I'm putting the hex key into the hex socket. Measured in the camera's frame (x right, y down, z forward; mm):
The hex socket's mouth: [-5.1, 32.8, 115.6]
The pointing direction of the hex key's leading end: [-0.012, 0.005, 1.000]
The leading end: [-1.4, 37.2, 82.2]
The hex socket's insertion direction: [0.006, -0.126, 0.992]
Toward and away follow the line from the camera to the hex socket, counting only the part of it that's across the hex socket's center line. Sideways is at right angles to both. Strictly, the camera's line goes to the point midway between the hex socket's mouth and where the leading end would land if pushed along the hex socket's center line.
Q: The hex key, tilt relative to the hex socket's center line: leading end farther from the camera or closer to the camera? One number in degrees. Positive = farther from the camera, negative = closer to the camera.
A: 8

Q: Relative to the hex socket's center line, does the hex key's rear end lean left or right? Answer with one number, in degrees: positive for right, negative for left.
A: 0

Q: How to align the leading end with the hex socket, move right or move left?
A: left
